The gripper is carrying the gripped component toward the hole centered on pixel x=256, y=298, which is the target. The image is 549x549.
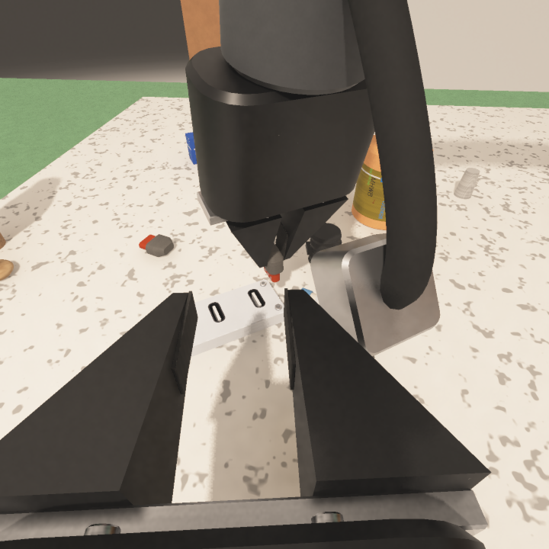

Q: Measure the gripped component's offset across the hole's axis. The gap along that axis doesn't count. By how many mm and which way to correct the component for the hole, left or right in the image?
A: 13 mm left
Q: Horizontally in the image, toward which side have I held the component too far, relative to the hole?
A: The right.
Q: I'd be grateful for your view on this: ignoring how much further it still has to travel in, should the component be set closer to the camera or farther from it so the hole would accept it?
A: closer
